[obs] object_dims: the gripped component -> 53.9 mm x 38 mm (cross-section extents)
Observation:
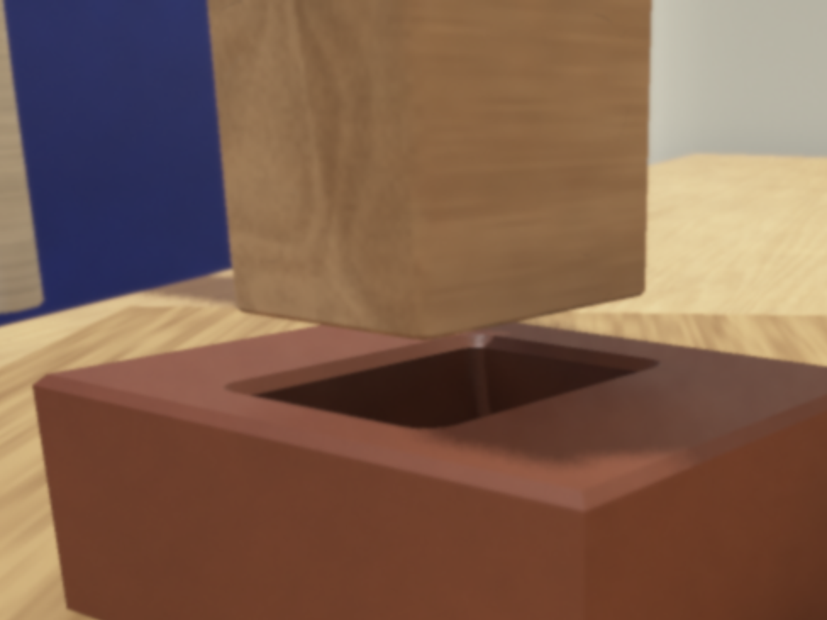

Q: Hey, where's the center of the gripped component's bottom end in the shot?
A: [451, 302]
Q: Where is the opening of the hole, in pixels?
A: [454, 373]
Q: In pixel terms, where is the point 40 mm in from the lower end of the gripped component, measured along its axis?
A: [442, 16]
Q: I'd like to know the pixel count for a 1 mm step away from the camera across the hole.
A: 1.3
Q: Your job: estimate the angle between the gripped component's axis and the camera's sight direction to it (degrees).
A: 81 deg
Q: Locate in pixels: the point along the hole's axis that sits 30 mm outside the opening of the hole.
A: [447, 172]
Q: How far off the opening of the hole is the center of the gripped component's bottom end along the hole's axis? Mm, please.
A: 11.0 mm
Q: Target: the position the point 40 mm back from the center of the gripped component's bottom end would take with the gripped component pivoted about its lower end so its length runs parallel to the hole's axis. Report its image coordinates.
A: [442, 16]
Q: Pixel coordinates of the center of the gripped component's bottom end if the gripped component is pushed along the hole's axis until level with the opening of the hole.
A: [454, 373]
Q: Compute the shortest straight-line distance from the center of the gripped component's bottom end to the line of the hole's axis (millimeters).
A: 0.0 mm
